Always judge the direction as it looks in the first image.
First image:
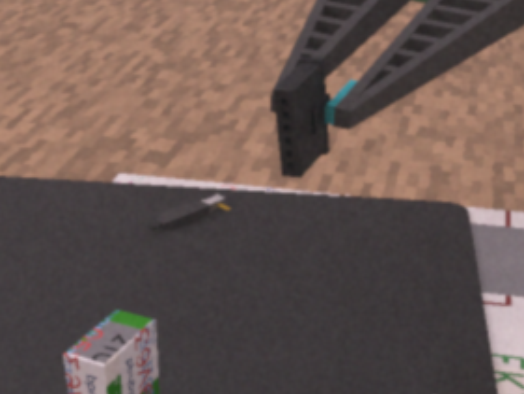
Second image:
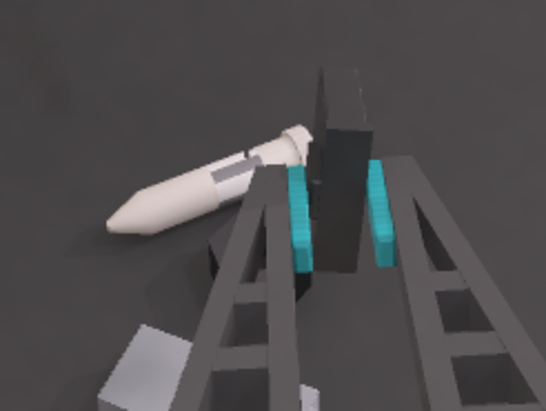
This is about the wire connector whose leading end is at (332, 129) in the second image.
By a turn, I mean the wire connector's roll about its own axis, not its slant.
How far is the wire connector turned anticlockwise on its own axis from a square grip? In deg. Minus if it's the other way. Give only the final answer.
8
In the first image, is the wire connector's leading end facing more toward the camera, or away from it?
Toward
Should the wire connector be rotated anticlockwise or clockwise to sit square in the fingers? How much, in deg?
8° clockwise
